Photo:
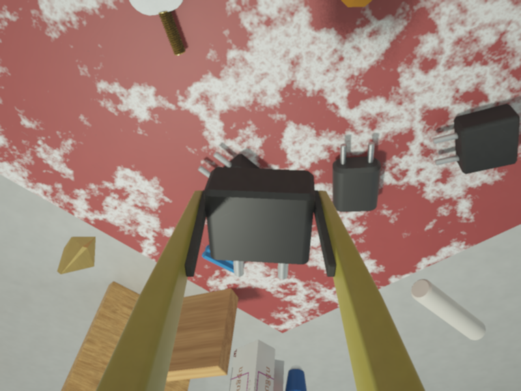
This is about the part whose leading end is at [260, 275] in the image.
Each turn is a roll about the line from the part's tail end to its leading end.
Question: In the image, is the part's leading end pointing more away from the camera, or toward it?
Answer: Away

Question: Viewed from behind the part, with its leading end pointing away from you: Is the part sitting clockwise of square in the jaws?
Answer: Yes

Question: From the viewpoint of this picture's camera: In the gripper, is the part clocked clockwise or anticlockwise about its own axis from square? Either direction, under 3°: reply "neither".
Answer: Clockwise
